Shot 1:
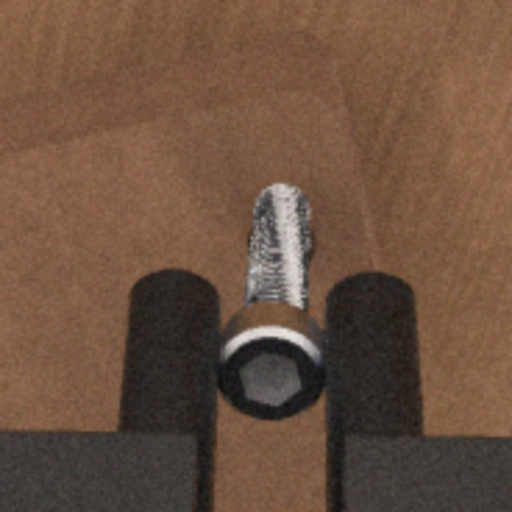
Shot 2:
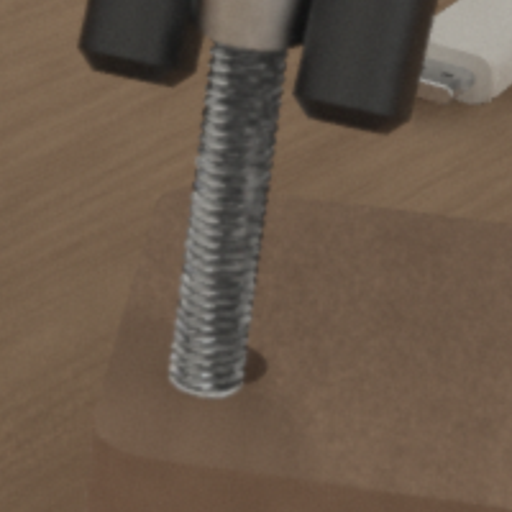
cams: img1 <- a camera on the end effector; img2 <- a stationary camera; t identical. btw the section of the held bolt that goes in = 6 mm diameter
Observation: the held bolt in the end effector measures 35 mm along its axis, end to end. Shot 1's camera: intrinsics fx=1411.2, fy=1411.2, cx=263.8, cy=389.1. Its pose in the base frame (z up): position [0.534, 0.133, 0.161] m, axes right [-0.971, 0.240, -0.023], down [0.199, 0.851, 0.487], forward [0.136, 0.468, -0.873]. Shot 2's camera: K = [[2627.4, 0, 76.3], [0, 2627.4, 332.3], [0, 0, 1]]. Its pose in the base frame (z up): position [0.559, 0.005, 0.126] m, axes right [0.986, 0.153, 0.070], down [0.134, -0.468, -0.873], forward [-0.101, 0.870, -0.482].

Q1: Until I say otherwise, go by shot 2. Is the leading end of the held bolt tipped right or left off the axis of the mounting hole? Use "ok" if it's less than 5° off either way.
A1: ok
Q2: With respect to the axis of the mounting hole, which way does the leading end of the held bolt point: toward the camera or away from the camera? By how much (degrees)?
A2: toward, 1°
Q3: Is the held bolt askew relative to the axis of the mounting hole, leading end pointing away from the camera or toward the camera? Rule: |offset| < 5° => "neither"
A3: neither
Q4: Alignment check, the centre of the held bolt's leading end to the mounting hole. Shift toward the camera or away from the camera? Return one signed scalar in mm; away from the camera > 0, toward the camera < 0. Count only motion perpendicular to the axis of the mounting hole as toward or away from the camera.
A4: +4
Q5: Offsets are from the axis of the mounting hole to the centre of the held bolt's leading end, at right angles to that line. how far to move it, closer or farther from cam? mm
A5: farther, 4 mm
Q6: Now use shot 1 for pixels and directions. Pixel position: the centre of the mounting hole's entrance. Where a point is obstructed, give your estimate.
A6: (281, 244)
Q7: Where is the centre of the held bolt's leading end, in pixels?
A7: (282, 208)
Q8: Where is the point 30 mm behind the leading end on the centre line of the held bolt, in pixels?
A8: (272, 347)
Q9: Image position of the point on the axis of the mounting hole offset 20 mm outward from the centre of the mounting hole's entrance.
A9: (279, 328)
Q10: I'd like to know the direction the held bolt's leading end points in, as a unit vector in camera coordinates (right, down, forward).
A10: [0.04, -0.51, 0.86]
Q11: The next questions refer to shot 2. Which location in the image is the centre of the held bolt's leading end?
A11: (204, 382)
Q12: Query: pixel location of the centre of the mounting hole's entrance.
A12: (222, 362)
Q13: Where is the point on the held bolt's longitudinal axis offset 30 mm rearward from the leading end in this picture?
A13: (252, 30)
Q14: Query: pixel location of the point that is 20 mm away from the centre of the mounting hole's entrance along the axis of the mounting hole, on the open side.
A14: (247, 137)
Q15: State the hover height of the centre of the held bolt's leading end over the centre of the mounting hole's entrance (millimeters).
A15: 0 mm
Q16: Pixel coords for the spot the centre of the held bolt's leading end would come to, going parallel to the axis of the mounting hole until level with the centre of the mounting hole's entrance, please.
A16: (204, 384)
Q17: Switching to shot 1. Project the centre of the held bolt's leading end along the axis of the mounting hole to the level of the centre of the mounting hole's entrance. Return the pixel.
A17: (282, 207)
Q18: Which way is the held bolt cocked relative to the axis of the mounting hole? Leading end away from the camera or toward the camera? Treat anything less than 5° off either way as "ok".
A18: ok
